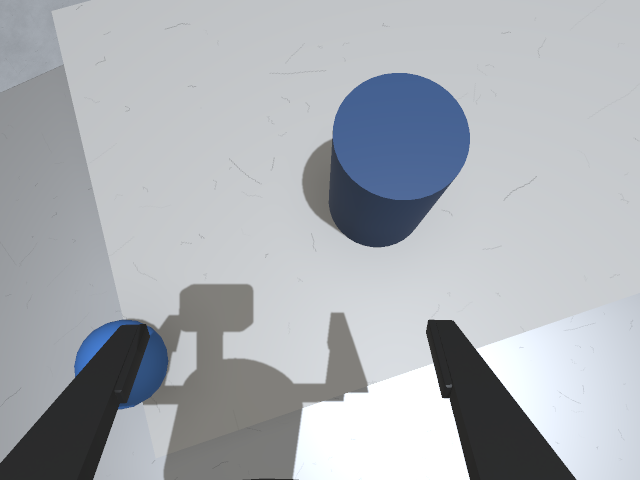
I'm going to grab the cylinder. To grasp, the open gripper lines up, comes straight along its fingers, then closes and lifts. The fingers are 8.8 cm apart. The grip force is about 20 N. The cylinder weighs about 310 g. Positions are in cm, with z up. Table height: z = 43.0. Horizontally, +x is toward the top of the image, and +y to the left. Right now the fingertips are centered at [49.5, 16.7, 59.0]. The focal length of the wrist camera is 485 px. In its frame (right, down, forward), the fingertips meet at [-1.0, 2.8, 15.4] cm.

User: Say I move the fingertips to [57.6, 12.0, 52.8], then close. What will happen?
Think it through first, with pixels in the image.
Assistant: Open fingertips: [305, 163] and [489, 160]
Their height above the table: 9.8 cm
Way in: clear.
The fingers overlap it by 1.3 cm from their tips.
Width at the pads: 6.0 cm
Once gripped, the pads press on it about 20° from head-on.
Weight: about 310 g
Center of mass: [386, 173]
The pads can hold that.
Answer: It's held firmly, and lifts cleanly.

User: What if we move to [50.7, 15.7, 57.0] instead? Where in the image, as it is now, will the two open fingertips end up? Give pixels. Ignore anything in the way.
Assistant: [199, 298] and [442, 294]

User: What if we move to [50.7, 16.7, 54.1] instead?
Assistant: [190, 306] and [400, 302]

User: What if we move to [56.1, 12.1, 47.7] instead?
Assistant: [305, 220] and [459, 218]

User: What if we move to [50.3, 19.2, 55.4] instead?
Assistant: [119, 312] and [343, 309]

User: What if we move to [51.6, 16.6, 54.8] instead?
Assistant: [190, 282] and [405, 279]

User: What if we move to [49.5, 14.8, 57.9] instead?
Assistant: [216, 330] and [476, 326]

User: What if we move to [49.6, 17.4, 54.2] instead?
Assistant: [172, 332] and [385, 329]

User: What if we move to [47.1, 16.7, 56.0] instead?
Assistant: [171, 399] and [412, 395]
